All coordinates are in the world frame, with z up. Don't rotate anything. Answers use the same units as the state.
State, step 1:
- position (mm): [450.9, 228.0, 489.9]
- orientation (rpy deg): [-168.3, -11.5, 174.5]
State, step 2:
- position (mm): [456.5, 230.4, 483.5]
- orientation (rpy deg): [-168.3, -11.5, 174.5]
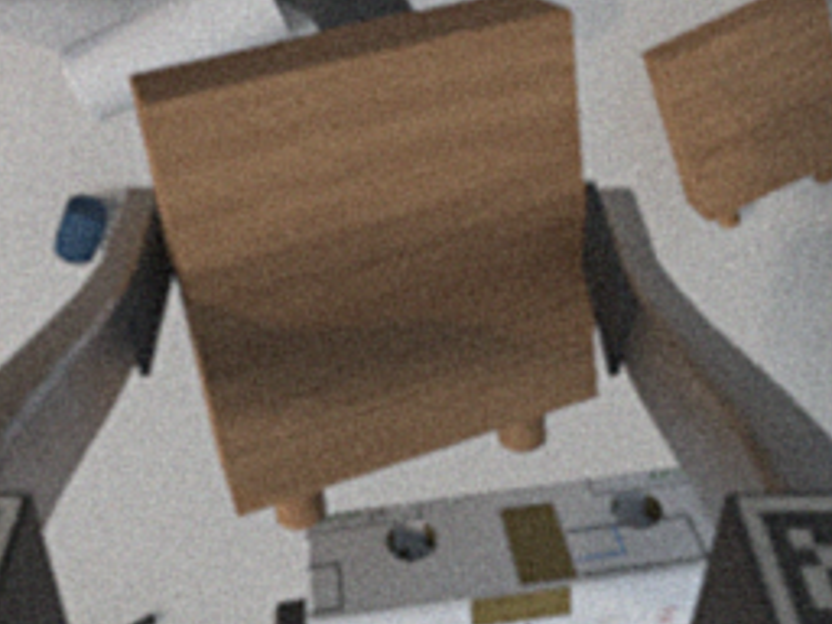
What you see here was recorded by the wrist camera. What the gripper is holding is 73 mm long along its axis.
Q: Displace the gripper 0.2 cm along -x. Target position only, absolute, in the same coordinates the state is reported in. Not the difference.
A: [454.5, 230.4, 483.5]
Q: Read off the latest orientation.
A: [-168.3, -11.5, 174.5]
